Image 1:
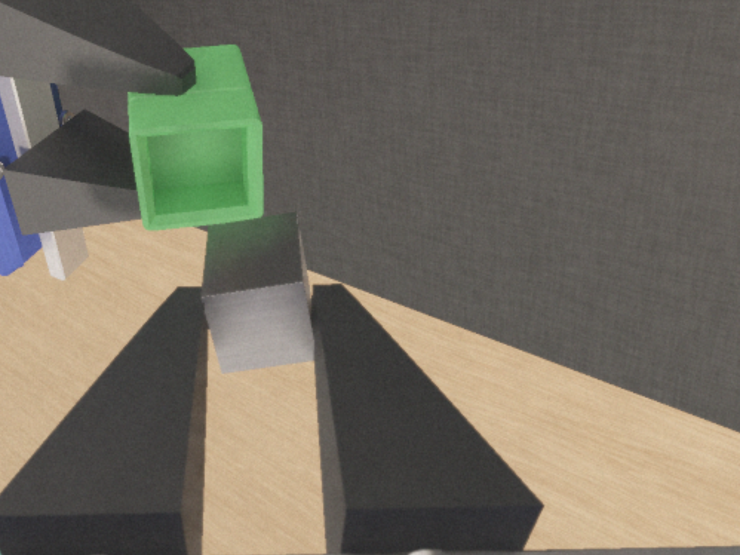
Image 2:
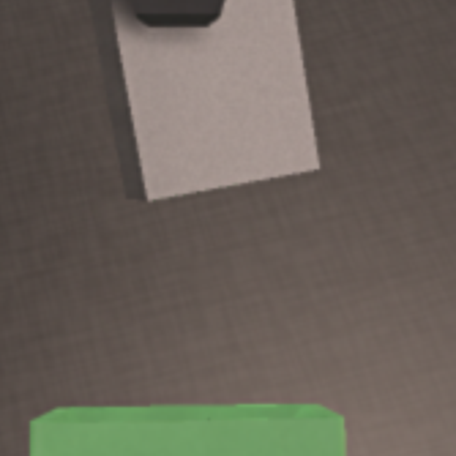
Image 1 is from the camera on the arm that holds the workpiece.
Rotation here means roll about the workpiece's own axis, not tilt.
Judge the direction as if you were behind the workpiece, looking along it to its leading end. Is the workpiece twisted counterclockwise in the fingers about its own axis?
yes
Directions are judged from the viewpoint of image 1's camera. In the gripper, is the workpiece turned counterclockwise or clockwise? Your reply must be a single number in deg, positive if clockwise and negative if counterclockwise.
-10
